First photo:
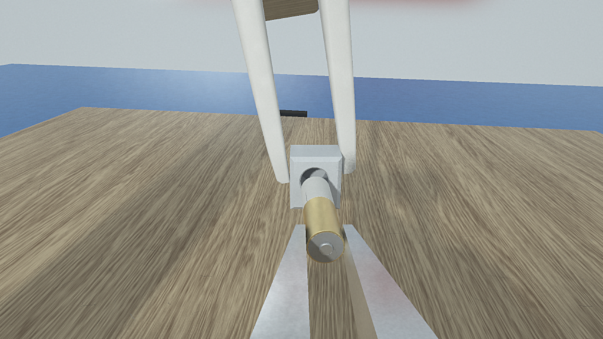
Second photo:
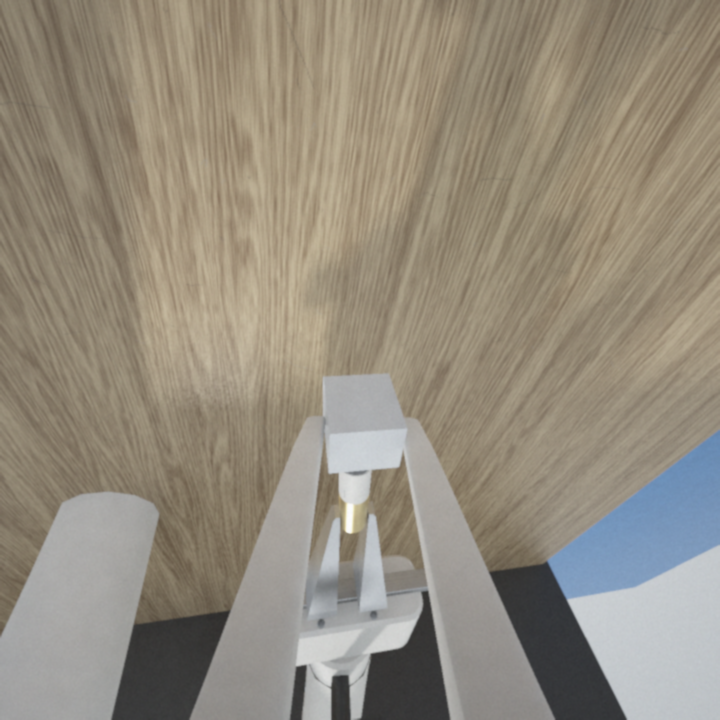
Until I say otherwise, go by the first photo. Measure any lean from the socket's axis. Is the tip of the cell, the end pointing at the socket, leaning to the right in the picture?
No
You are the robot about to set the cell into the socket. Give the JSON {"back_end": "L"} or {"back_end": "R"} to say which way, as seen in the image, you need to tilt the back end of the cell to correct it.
{"back_end": "L"}
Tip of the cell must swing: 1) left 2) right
2
